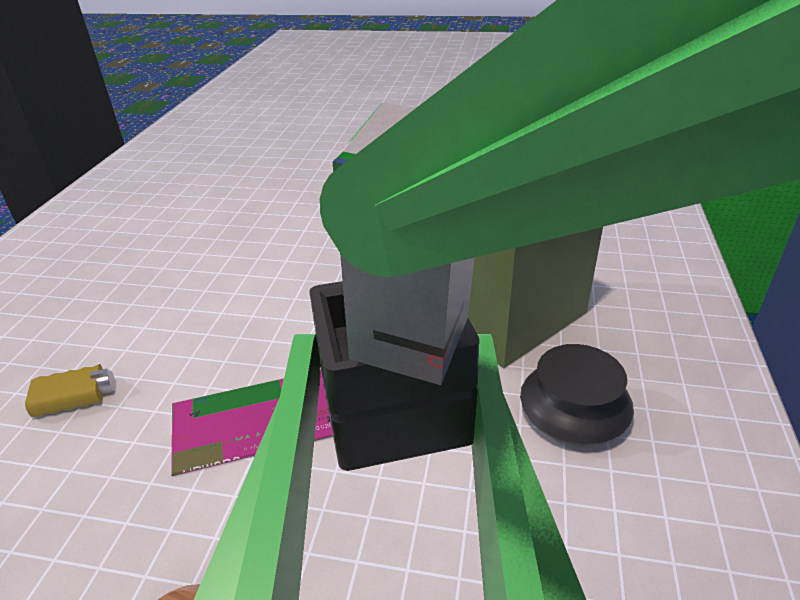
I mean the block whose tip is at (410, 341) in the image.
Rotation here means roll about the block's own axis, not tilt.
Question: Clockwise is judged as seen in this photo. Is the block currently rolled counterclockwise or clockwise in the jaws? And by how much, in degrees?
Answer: Counterclockwise, 8°

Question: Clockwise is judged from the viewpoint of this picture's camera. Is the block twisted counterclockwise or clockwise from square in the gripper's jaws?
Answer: Counterclockwise

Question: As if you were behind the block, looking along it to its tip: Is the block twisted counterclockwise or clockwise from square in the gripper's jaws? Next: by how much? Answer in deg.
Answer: Counterclockwise, 8°

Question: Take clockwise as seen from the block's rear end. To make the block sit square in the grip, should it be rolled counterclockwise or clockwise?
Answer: Clockwise
